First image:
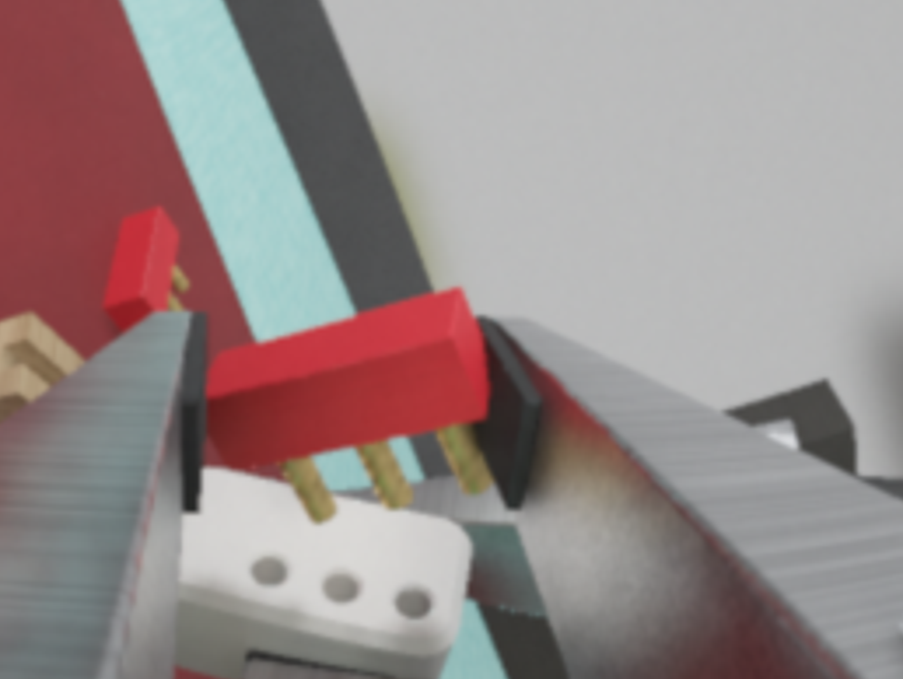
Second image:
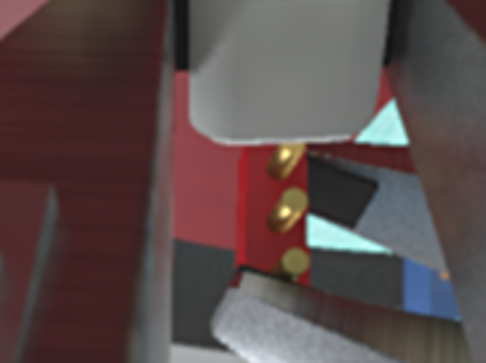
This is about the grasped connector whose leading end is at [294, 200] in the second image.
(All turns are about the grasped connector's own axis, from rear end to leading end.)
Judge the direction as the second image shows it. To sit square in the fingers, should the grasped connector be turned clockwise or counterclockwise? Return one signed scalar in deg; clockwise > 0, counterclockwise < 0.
19
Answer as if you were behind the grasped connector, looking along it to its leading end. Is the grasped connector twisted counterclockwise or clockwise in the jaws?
Clockwise
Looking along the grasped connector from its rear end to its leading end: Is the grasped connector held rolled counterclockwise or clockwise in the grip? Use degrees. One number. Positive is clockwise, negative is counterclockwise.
19
